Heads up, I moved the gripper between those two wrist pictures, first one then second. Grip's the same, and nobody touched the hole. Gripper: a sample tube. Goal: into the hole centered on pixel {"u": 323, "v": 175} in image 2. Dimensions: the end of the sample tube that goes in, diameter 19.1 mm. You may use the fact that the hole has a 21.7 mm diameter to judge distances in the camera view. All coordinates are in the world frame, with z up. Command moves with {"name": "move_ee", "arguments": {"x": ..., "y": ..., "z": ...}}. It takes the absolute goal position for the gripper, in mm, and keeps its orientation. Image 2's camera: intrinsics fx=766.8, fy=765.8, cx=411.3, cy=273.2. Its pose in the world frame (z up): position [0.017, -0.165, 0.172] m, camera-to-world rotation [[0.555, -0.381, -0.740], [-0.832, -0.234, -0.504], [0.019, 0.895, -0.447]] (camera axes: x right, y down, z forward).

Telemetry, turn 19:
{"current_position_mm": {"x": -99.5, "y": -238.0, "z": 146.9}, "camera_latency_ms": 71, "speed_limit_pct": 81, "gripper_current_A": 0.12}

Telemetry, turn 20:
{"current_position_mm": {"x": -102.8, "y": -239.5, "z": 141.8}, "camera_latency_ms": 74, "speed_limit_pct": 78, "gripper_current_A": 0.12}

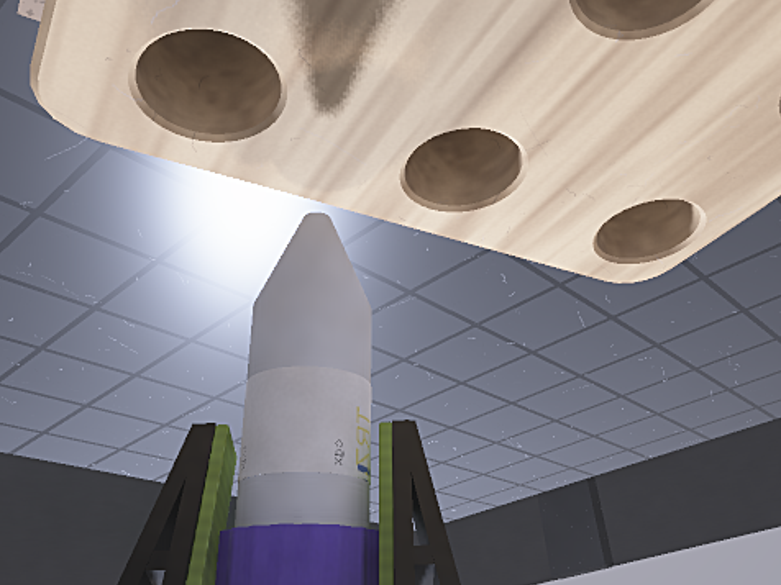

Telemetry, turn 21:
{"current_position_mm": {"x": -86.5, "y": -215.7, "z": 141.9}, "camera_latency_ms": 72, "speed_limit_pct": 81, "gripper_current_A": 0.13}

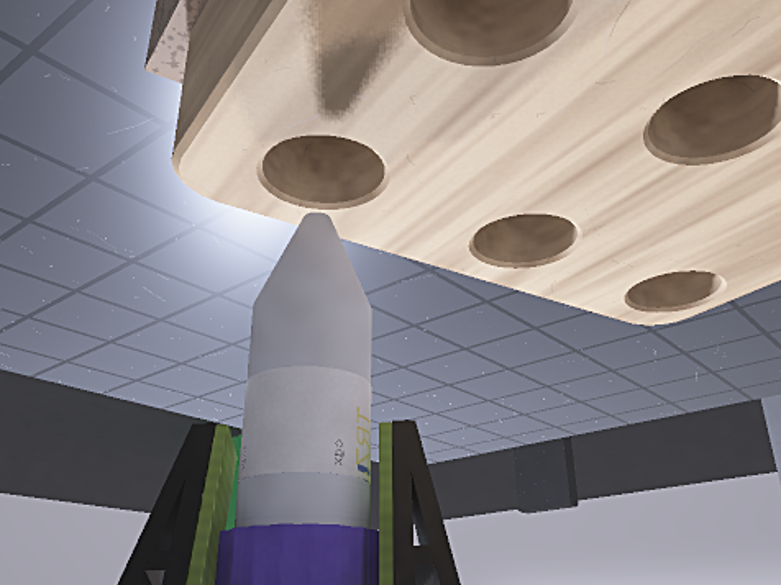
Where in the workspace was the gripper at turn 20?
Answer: {"x": -102.8, "y": -239.5, "z": 141.8}
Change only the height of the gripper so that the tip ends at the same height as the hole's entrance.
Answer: {"name": "move_ee", "arguments": {"x": -86.5, "y": -215.7, "z": 132.8}}
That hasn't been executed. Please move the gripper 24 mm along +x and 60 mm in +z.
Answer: {"name": "move_ee", "arguments": {"x": -62.5, "y": -215.7, "z": 201.9}}
